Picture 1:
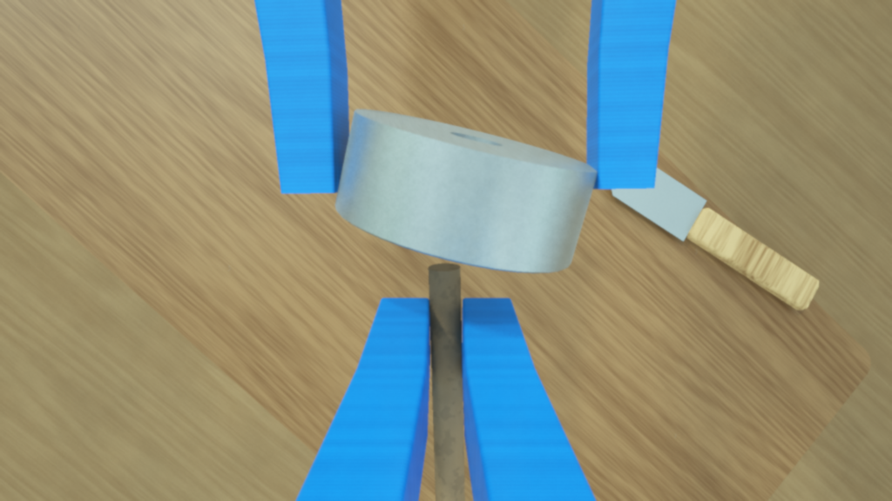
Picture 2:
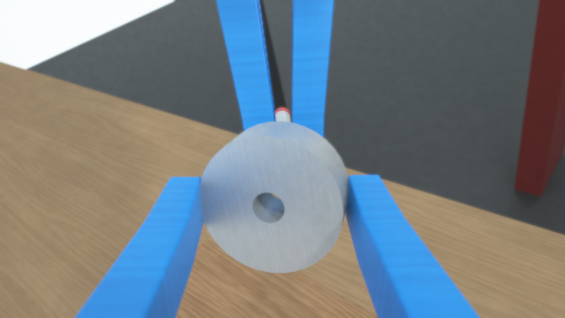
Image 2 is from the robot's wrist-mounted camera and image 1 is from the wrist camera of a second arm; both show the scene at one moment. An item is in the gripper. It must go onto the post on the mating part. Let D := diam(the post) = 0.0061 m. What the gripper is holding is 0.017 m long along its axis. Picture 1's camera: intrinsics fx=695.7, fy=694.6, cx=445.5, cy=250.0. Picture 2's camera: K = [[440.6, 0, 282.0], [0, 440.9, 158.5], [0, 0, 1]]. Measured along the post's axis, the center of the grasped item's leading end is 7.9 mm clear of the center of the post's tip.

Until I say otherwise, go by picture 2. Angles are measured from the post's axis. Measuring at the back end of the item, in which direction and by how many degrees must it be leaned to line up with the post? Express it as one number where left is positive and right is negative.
-15°

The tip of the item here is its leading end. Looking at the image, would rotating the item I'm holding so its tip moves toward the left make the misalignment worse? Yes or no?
No

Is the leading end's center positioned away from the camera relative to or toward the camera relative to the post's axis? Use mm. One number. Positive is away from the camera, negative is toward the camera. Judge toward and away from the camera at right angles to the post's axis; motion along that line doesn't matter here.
-4
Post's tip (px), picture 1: (444, 267)
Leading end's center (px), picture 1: (453, 231)
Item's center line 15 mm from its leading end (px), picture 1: (473, 150)
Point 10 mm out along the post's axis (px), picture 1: (442, 215)
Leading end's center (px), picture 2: (282, 185)
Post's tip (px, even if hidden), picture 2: (288, 188)
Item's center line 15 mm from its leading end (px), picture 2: (270, 204)
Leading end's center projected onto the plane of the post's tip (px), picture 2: (282, 177)
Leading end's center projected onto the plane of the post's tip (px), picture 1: (454, 273)
